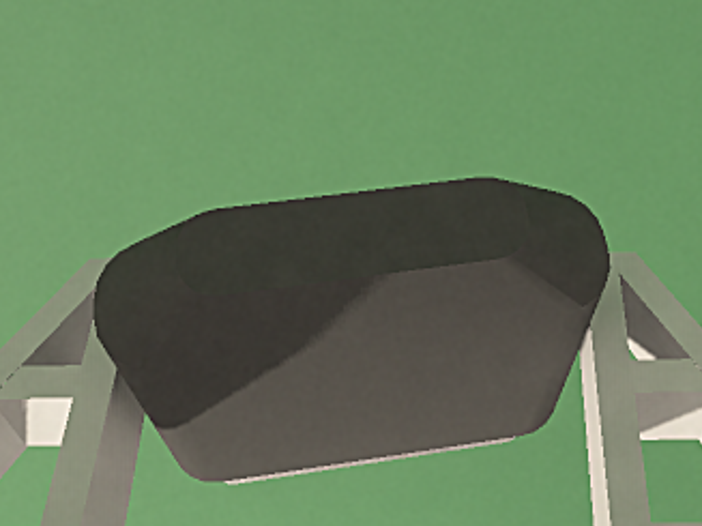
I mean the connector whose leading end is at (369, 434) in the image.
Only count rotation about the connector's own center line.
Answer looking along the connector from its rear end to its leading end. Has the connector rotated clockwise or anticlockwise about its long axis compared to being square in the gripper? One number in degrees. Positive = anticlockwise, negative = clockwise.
9
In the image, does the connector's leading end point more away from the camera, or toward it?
away
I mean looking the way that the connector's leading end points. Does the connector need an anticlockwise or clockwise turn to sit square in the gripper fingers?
clockwise
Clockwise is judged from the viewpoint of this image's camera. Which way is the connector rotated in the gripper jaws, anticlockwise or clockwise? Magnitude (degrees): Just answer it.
9° anticlockwise
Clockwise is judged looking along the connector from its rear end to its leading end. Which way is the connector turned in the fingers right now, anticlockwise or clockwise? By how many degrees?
9° anticlockwise
